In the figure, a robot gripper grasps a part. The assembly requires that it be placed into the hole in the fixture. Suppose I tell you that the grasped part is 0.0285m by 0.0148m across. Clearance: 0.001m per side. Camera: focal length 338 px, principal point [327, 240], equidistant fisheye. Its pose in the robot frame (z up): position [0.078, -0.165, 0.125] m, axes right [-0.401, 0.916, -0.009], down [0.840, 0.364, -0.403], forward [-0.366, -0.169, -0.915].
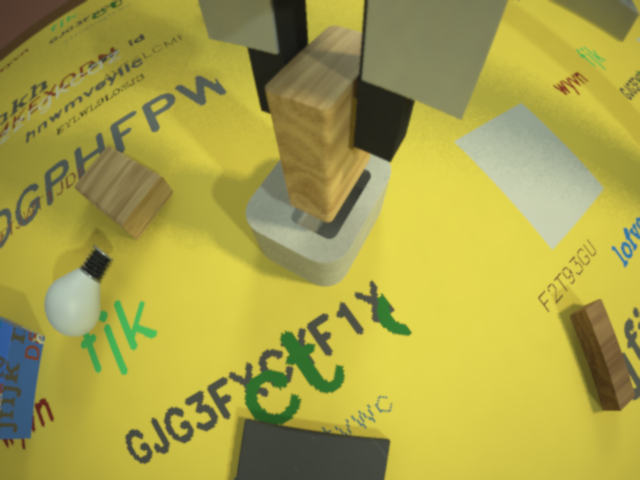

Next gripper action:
It's lined up and straight, so guide it straight in.

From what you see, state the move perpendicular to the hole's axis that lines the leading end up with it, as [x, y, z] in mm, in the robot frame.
[-0.1, 0.4, 0.0]

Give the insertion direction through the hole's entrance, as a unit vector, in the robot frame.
[0.00, 0.00, -1.00]

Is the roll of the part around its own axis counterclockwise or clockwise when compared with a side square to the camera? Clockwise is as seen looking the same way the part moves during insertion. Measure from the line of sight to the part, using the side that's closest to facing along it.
clockwise

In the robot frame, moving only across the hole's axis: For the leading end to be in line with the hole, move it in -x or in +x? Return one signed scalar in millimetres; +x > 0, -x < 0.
-0.1

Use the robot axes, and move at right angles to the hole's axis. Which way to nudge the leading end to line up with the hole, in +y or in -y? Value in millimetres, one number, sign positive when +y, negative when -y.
0.4
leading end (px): [331, 179]
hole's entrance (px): [332, 195]
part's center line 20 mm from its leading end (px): [330, 137]
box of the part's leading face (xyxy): [287, 140, 371, 224]
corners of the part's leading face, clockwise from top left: [332, 140], [371, 157], [330, 224], [287, 203]
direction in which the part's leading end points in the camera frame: [0.02, 0.40, 0.92]
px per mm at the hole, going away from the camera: 2.5
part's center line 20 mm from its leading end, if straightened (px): [331, 137]
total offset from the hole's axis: 0.4 mm
